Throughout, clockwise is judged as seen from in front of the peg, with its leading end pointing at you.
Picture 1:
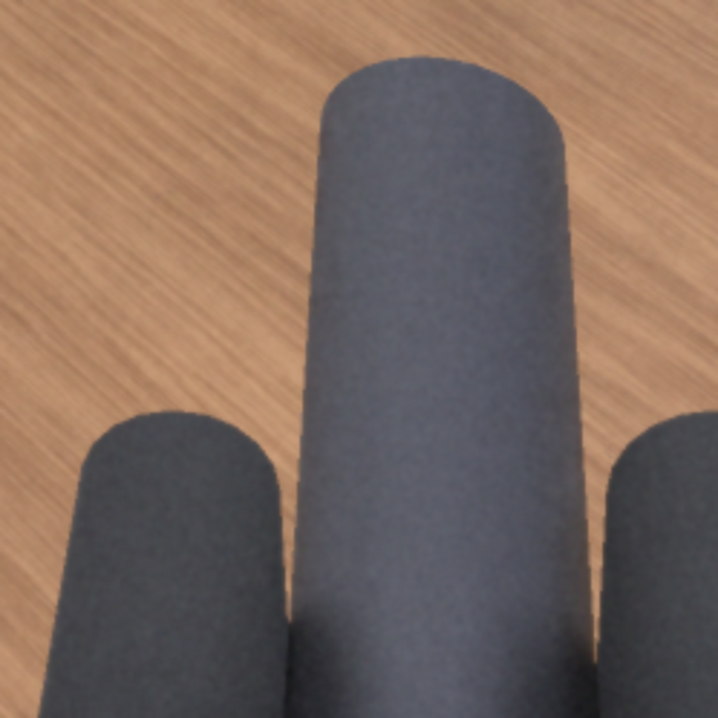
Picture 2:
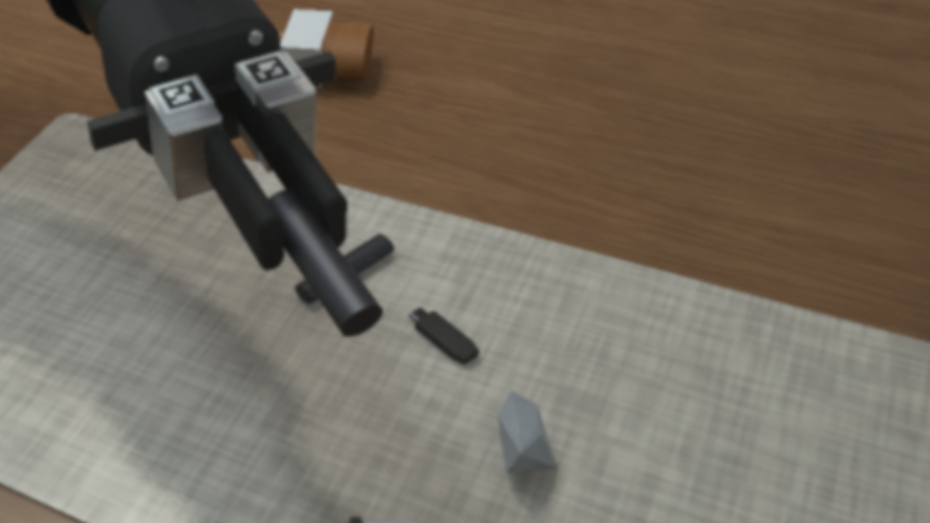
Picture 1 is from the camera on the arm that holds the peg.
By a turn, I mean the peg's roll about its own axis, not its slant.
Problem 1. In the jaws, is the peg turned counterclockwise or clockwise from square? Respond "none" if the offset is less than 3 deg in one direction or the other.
Counterclockwise
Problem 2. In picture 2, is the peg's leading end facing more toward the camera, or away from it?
Toward
